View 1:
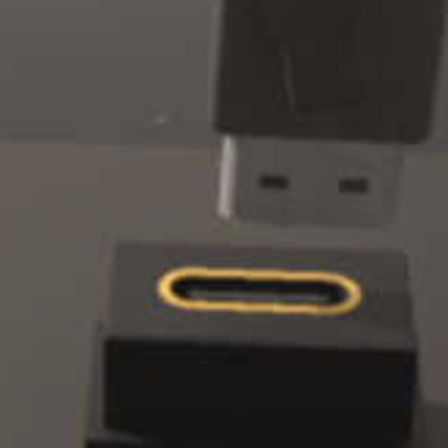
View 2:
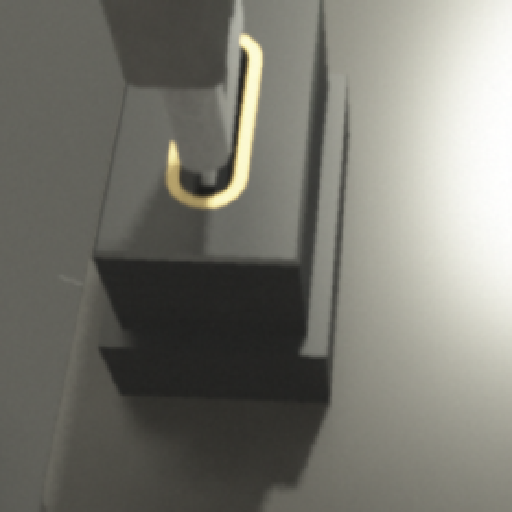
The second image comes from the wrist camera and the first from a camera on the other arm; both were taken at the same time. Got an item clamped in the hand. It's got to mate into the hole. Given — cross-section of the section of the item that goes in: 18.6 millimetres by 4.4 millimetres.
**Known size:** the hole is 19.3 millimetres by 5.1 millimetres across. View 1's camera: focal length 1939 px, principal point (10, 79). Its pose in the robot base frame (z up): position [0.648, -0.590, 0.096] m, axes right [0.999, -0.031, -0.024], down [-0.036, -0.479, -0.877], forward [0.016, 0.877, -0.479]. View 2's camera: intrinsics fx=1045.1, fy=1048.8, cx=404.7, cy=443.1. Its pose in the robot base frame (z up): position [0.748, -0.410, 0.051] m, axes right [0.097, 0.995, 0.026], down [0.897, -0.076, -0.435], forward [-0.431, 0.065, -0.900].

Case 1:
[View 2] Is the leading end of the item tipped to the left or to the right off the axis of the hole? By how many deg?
Right, 1°

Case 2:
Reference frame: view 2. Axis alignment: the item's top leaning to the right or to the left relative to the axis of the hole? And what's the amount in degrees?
Left, 1°

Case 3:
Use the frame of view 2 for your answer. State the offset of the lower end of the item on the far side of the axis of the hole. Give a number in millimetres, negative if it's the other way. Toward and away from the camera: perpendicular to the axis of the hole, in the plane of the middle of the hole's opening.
-5

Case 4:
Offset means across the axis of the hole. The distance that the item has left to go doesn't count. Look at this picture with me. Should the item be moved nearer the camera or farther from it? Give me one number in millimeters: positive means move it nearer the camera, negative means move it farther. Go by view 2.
-5 mm
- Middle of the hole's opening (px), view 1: (259, 291)
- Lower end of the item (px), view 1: (307, 216)
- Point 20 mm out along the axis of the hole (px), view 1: (266, 129)
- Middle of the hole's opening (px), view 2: (215, 115)
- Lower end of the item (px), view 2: (211, 85)
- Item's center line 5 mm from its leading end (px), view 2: (202, 40)
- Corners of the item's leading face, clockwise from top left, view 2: (195, 3), (245, 4), (229, 174), (174, 172)
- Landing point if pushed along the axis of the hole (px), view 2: (225, 156)
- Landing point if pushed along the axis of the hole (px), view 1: (303, 285)

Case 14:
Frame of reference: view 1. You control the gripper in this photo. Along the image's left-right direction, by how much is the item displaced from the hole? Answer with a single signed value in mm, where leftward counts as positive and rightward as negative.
-5 mm

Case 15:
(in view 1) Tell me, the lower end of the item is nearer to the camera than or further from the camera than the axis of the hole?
Further
